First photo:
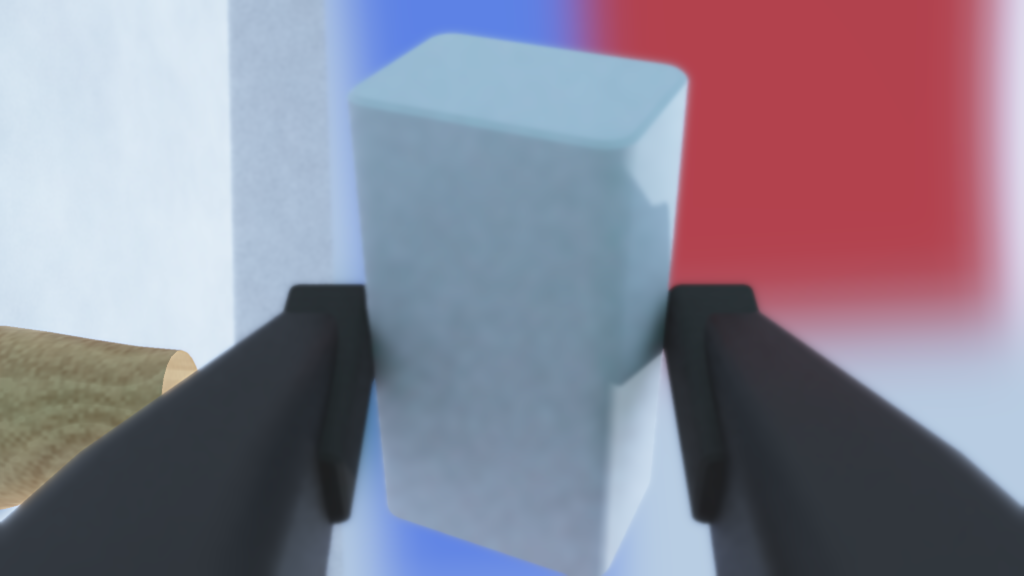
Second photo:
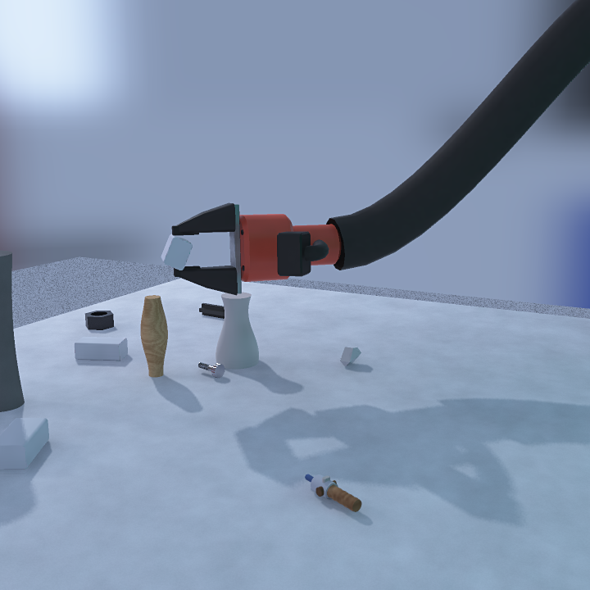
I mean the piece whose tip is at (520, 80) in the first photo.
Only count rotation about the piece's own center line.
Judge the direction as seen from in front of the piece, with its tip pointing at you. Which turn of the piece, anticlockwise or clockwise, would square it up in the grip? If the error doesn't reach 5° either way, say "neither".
Anticlockwise

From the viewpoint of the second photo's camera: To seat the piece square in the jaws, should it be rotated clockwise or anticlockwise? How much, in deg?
Anticlockwise, 24°
